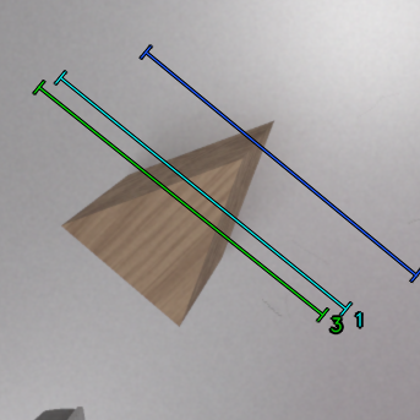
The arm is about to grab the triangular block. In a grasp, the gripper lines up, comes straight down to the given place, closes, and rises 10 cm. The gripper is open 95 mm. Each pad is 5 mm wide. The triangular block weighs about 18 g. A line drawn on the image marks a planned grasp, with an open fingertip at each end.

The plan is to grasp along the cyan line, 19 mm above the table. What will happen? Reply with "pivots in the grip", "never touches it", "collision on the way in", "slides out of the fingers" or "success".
success
